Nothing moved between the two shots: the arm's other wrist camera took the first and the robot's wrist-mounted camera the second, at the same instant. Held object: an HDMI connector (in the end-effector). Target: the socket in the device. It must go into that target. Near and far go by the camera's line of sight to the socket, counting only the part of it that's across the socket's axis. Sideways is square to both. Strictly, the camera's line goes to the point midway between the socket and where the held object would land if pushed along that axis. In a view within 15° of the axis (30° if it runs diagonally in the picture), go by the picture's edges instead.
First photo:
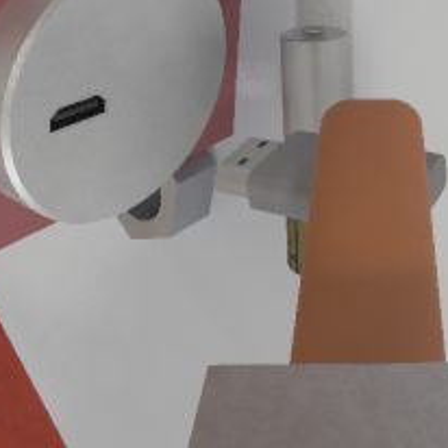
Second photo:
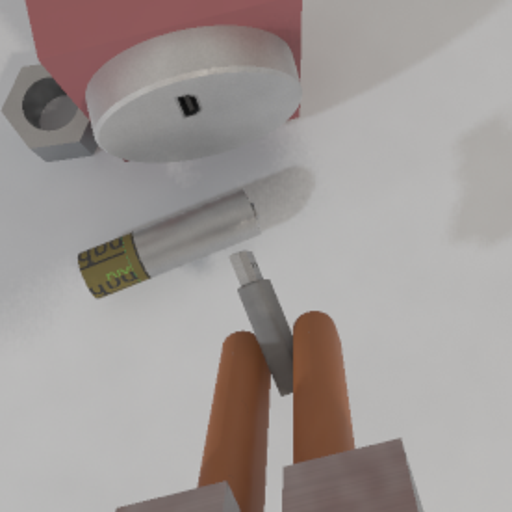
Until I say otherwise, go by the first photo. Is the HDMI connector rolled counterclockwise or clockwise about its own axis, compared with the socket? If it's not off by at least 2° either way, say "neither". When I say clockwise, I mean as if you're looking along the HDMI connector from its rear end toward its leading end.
counterclockwise
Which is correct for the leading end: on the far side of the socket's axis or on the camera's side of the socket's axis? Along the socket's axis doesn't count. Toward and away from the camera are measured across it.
camera's side
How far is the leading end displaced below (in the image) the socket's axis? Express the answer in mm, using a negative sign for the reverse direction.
-3
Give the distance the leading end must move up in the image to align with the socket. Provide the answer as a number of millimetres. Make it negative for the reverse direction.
-3
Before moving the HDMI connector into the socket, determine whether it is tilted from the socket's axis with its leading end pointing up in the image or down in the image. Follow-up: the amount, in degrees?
down, 9°
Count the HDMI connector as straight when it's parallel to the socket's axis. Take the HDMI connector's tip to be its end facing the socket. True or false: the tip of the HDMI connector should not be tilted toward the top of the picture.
False
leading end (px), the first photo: [236, 159]
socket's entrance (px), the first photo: [78, 111]
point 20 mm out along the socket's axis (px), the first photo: [141, 138]
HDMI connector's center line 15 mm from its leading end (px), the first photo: [302, 172]
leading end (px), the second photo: [241, 253]
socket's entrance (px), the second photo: [189, 105]
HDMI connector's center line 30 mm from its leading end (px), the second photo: [282, 354]
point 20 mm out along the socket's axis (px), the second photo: [205, 170]
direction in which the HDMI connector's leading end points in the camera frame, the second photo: [-0.38, -0.92, 0.07]
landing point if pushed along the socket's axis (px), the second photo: [202, 102]
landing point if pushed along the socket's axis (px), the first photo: [79, 95]
